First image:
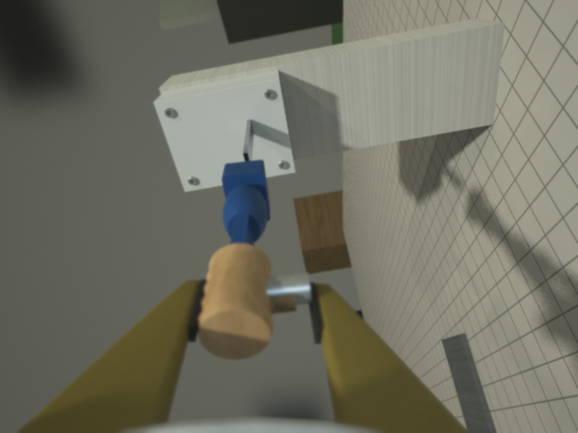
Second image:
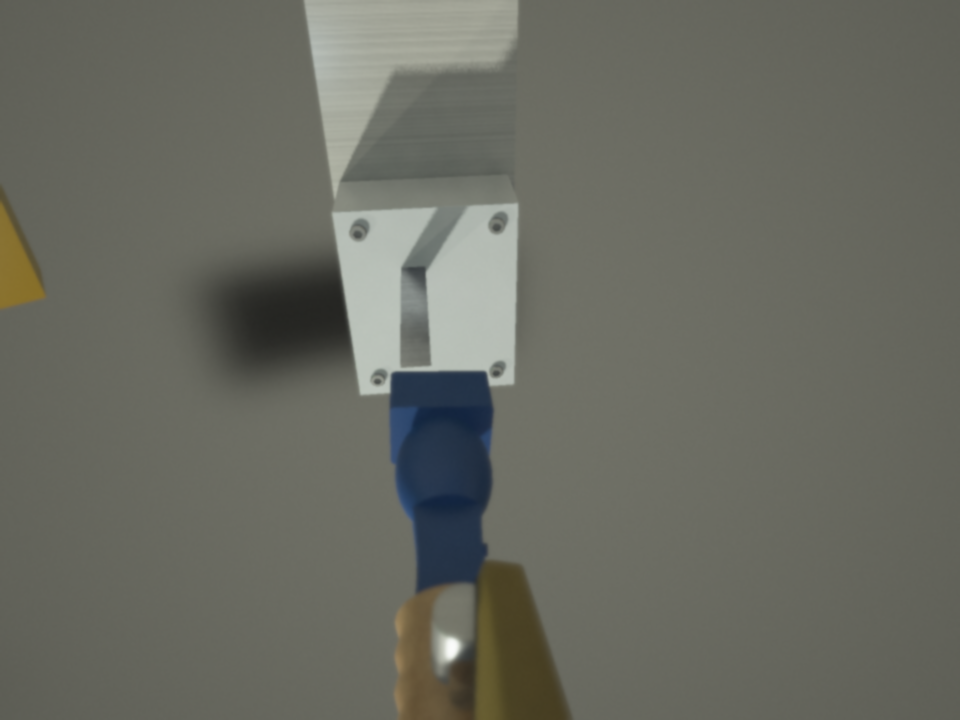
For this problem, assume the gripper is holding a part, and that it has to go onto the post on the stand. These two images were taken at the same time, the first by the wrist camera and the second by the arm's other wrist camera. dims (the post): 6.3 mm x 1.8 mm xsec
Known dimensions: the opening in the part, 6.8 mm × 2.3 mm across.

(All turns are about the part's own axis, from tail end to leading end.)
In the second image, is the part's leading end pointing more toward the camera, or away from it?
away
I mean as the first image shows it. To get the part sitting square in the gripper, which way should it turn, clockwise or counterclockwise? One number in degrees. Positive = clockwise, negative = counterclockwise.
10
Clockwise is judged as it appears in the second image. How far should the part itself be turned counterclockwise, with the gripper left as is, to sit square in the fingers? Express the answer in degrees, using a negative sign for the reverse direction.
-10
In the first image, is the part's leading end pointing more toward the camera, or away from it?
away
